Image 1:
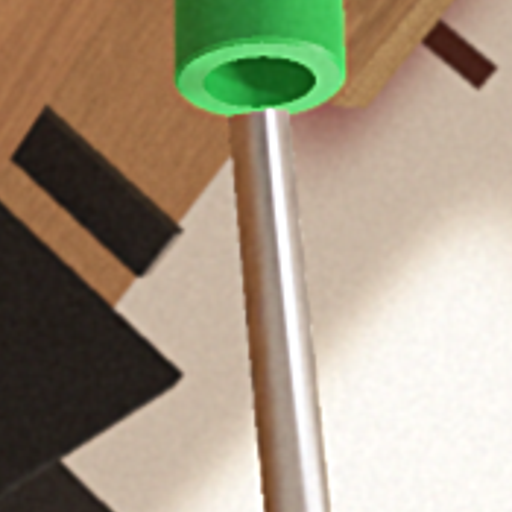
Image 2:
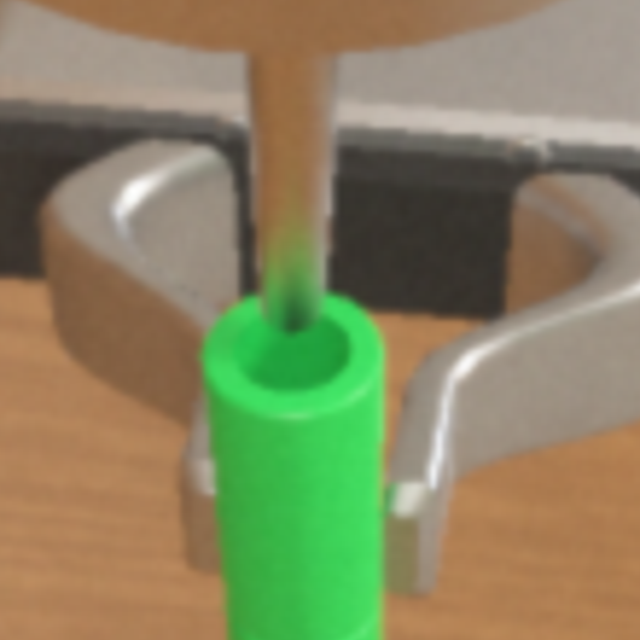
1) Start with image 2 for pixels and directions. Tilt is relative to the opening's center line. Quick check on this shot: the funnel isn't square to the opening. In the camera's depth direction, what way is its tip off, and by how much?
Away from the camera, 20.3°
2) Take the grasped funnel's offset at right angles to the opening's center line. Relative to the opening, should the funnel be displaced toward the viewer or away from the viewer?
Toward the viewer
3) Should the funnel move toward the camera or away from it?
toward
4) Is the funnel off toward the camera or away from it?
away
